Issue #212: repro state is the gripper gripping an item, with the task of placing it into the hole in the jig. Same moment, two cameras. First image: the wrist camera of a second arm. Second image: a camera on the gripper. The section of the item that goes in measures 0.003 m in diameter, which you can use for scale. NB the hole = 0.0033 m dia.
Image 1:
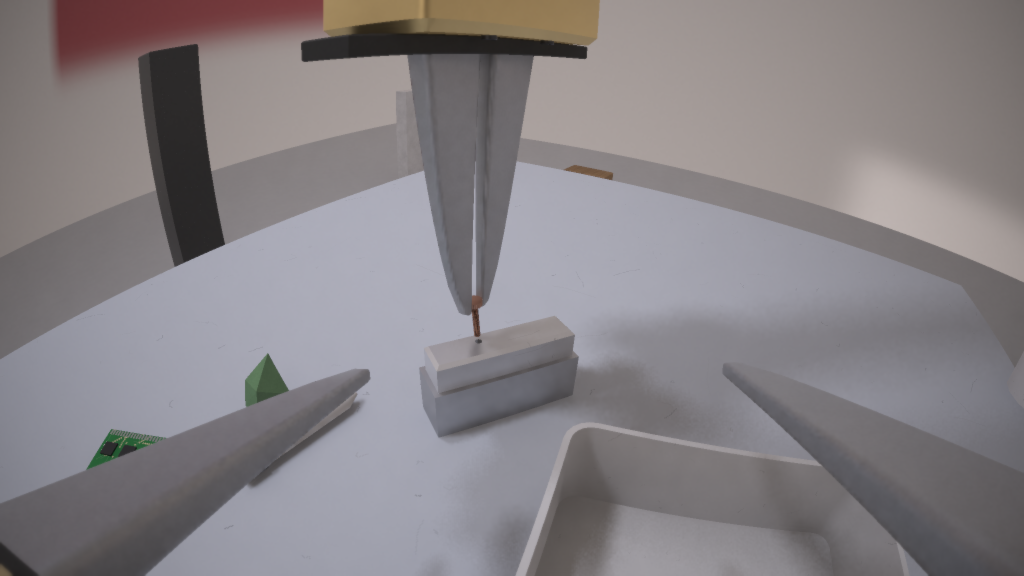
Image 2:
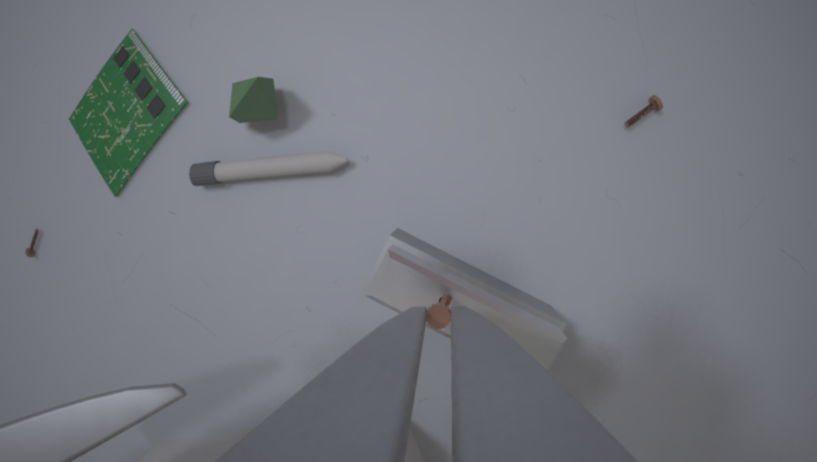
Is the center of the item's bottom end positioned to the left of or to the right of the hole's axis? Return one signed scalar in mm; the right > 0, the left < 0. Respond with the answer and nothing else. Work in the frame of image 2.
1.3
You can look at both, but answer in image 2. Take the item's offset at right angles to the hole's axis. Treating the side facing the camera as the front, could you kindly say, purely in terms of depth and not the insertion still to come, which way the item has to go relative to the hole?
Toward the back
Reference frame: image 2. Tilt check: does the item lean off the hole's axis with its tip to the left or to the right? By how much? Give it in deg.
8 degrees right
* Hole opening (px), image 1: [478, 341]
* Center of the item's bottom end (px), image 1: [477, 335]
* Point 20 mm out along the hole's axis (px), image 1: [478, 303]
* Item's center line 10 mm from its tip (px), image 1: [475, 318]
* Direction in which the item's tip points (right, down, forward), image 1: [0.03, 0.81, 0.59]
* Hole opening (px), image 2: [443, 301]
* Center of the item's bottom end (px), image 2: [447, 297]
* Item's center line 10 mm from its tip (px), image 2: [442, 306]
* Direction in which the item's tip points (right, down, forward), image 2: [0.22, -0.12, 0.97]
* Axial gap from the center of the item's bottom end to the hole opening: 1.9 mm
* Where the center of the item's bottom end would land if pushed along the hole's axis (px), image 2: [447, 296]
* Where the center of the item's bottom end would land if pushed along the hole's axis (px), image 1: [477, 338]
